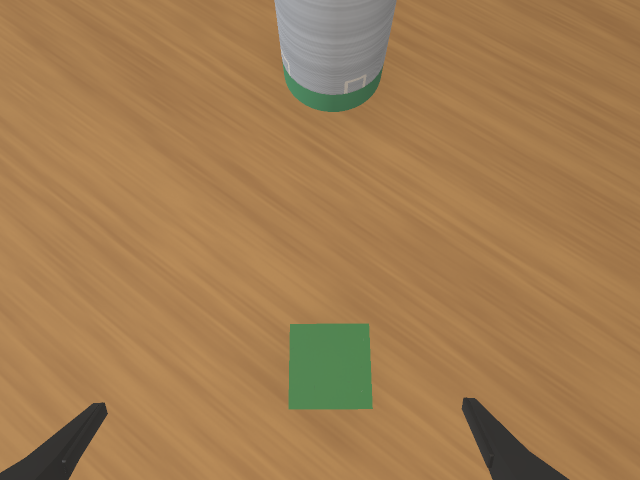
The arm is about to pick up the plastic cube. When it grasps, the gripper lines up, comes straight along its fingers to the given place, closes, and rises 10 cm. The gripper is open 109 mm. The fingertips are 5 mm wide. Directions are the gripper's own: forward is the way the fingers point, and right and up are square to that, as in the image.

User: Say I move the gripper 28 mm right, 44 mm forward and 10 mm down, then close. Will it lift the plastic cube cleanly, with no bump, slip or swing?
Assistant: Yes.

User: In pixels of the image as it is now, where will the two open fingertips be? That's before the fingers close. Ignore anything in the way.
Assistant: (229, 343) and (489, 339)

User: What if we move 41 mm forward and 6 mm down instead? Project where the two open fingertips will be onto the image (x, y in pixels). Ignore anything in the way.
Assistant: (159, 341) and (426, 337)

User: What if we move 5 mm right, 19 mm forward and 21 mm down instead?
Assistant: (158, 411) and (452, 407)
